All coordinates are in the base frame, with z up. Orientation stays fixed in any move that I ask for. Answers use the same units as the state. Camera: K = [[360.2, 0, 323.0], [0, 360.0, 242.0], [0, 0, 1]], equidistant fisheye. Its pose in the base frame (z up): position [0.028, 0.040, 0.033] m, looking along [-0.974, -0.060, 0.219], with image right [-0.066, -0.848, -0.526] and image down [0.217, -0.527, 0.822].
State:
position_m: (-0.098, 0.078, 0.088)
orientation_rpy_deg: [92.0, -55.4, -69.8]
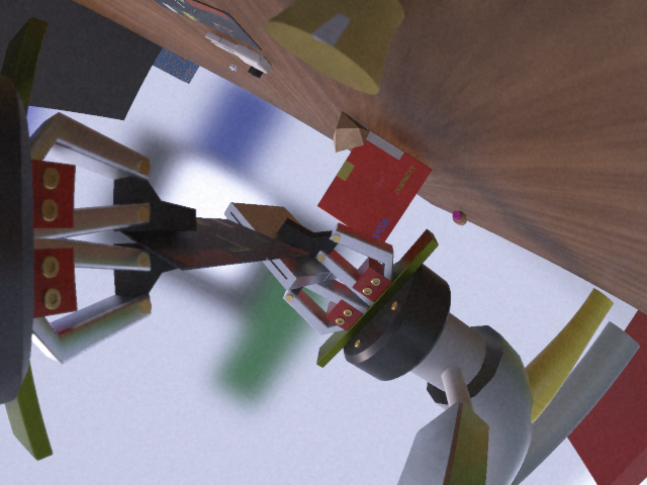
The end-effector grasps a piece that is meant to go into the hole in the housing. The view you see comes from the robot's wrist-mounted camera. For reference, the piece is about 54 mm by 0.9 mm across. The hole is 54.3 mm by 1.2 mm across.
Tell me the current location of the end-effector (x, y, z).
(-0.098, 0.078, 0.088)

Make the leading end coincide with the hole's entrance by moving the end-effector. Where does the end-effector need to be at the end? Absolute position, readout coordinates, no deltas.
(-0.105, 0.080, 0.097)
